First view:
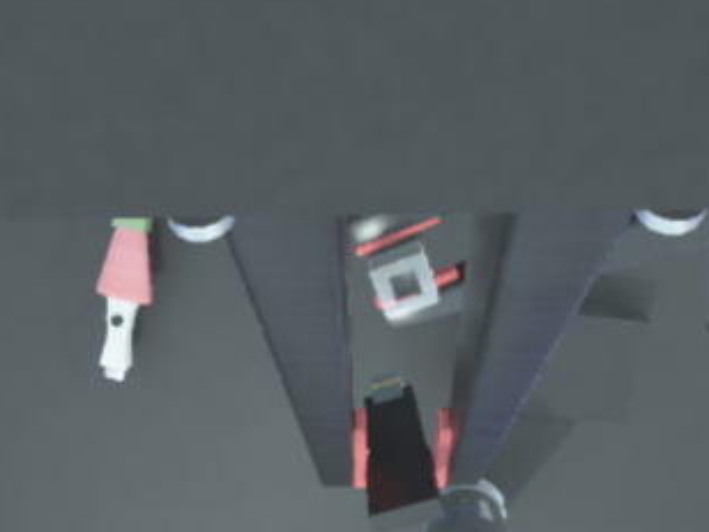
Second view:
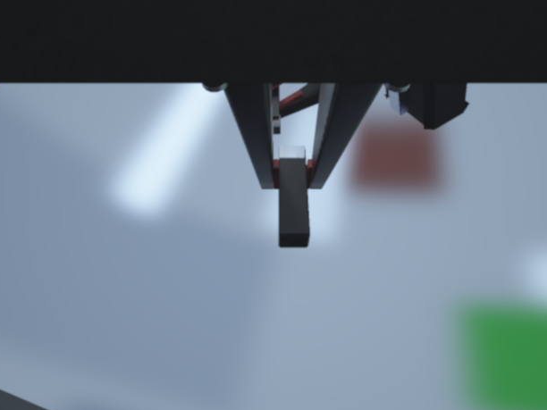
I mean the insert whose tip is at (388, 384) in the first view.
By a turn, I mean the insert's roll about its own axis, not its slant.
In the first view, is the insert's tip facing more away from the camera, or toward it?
Away
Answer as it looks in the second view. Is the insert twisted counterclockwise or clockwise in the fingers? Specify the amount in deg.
Clockwise, 17 deg
